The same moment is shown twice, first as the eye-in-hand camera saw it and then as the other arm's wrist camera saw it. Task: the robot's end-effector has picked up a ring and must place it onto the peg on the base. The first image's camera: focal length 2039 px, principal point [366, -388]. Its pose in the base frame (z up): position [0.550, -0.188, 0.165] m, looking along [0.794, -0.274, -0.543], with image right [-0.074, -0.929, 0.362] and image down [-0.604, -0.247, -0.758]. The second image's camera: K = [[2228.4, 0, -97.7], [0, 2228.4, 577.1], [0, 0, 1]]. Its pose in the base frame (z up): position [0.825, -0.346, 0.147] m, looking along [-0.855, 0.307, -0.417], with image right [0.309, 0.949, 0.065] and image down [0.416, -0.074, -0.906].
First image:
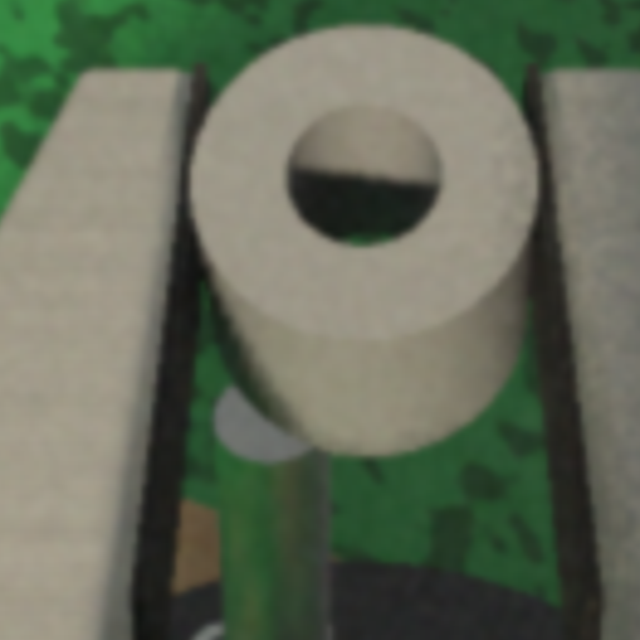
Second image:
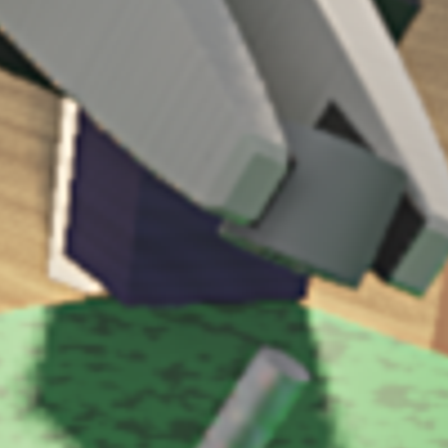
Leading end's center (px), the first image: [369, 300]
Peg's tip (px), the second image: [284, 364]
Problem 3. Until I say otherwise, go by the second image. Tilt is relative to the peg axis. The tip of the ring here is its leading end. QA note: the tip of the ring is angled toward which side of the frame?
Right
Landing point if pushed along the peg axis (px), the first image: [369, 442]
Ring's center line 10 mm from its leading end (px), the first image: [365, 209]
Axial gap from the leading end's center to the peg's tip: 0.0104 m
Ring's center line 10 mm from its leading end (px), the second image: [325, 177]
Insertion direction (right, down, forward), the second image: [-0.45, 0.77, 0.45]
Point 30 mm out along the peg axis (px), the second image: [431, 135]
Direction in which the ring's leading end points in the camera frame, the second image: [-0.38, 0.91, 0.13]
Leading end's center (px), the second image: [288, 262]
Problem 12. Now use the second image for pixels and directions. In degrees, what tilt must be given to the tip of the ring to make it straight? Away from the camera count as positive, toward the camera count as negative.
+18°
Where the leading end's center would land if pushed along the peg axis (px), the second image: [239, 340]
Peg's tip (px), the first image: [271, 416]
